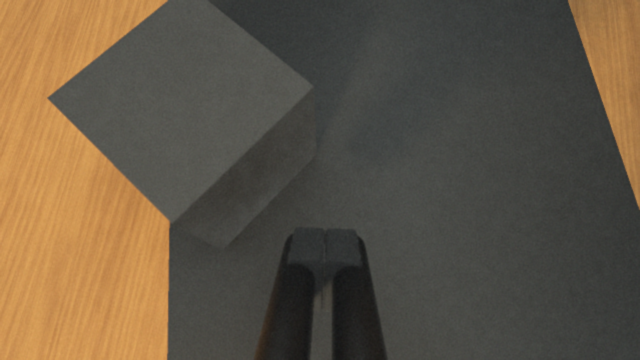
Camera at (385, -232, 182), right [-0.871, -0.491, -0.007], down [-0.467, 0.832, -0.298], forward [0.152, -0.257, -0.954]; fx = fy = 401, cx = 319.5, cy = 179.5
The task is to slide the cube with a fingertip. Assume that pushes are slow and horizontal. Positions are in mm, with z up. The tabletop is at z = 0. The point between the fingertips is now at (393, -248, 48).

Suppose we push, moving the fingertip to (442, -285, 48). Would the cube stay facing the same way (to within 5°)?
No.

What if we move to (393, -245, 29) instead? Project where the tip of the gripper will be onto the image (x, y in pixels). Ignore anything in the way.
(320, 264)

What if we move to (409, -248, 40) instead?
(286, 232)
